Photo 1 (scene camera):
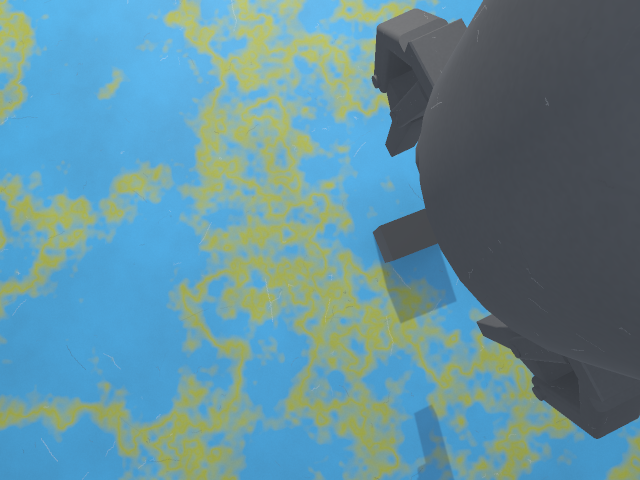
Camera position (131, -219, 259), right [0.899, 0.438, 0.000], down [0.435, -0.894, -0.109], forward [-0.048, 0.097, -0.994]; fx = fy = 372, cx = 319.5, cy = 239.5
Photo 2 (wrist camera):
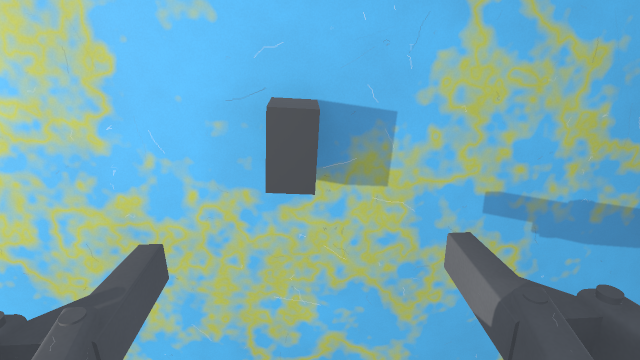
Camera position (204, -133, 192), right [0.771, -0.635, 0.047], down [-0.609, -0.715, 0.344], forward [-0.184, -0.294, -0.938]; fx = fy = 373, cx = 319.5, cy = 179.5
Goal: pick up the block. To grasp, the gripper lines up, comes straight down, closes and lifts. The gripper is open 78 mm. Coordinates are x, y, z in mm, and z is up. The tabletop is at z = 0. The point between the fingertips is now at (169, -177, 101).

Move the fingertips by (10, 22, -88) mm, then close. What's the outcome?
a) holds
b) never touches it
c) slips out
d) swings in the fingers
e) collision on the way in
a

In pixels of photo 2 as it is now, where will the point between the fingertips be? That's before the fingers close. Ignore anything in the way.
(292, 115)

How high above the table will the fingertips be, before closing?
14 mm

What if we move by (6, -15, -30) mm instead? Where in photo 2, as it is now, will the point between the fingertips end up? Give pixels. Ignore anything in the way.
(346, 229)

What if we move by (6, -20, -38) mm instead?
(350, 228)

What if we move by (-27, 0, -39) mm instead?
(252, 242)

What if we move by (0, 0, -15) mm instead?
(306, 231)

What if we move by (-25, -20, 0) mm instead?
(287, 344)

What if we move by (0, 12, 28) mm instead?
(269, 291)

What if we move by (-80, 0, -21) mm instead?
(141, 348)
